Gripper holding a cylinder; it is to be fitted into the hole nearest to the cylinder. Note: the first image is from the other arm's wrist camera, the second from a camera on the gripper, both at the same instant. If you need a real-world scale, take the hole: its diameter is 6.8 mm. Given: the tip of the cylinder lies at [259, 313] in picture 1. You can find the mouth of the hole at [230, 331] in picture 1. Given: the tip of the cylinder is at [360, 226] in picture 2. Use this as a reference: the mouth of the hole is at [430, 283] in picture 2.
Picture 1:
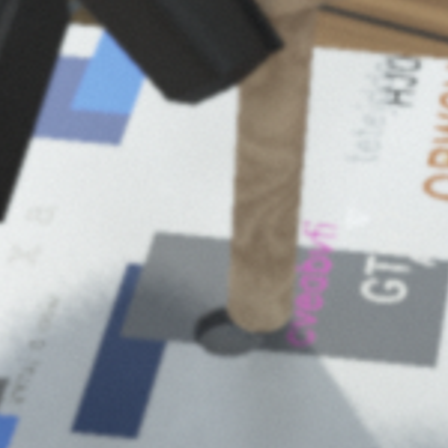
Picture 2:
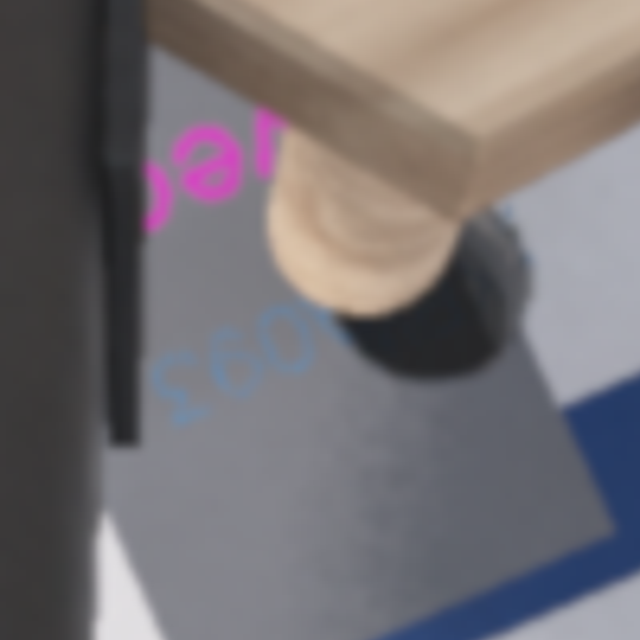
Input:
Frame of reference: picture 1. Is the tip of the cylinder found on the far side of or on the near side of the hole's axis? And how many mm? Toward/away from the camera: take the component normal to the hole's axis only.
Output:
0.9 mm to the far side
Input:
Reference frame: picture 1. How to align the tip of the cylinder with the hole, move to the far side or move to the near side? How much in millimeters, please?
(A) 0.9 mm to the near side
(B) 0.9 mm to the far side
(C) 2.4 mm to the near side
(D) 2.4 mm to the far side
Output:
A
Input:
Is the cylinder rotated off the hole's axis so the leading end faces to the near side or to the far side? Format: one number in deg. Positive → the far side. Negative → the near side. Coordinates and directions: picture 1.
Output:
6
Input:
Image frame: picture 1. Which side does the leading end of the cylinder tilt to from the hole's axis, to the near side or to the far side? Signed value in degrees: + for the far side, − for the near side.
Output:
6
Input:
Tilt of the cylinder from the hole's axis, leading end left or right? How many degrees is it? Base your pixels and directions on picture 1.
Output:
4 deg left
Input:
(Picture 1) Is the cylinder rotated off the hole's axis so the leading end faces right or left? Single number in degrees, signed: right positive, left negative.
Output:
-4
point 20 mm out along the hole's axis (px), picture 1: [222, 173]
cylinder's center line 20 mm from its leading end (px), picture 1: [269, 168]
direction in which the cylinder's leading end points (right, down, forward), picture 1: [-0.10, 0.70, 0.71]
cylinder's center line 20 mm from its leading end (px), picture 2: [396, 97]
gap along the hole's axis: 1.4 mm
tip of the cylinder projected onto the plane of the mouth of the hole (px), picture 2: [359, 230]
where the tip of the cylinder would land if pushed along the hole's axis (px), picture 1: [259, 323]
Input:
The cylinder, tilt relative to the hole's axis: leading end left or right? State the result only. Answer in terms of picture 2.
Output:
left
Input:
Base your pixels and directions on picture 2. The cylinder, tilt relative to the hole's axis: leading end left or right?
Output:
left
